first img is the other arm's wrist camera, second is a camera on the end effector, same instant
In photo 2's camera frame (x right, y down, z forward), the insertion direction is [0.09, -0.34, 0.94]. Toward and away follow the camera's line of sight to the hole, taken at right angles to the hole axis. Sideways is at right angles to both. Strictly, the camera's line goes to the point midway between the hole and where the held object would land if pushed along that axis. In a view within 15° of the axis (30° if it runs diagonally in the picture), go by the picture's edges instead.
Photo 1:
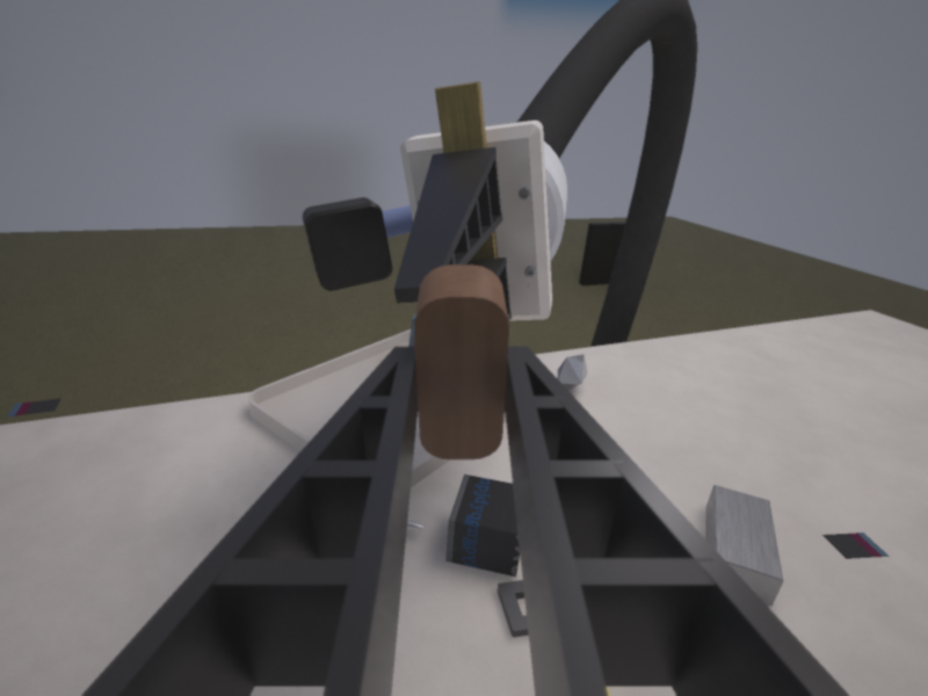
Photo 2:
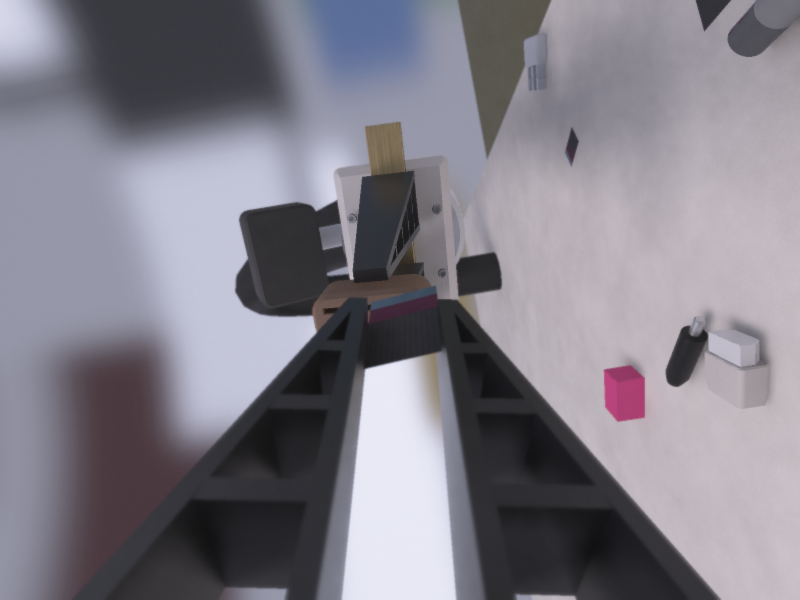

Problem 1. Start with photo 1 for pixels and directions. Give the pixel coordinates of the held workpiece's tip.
(409, 347)

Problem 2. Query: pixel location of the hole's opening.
(444, 321)

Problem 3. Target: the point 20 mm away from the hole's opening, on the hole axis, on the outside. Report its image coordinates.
(446, 283)

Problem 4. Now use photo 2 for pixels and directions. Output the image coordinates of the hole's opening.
(352, 309)

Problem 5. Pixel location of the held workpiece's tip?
(403, 294)

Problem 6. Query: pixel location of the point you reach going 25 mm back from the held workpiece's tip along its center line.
(403, 355)

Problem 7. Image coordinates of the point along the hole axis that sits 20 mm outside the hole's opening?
(338, 335)

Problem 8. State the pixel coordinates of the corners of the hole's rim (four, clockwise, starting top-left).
(323, 308), (381, 304), (381, 309), (324, 314)

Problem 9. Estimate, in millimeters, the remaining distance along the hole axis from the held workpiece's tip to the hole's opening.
21 mm

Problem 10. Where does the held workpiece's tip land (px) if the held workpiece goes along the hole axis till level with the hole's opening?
(408, 272)

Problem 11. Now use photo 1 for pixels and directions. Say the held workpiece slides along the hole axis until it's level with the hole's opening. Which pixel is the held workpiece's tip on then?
(401, 393)

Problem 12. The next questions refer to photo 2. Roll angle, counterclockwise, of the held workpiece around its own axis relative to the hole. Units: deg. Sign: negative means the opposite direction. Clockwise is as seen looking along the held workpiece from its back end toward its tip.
10

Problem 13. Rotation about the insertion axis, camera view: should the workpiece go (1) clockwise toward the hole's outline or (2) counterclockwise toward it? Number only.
1

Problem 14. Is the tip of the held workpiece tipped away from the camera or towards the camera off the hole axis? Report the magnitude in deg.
towards, 9°

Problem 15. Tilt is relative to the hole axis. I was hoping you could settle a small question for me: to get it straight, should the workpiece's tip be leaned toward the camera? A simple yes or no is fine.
No

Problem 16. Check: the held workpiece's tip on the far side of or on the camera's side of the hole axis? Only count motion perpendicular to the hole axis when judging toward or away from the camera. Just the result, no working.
camera's side

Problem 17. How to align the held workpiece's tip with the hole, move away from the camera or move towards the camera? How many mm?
away, 18 mm

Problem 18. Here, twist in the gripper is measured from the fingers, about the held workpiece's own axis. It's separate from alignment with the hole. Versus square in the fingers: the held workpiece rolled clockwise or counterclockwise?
counterclockwise

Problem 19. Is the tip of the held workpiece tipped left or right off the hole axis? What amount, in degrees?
left, 8°

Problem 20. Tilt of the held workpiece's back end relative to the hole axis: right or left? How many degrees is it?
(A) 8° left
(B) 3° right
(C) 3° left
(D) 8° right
D
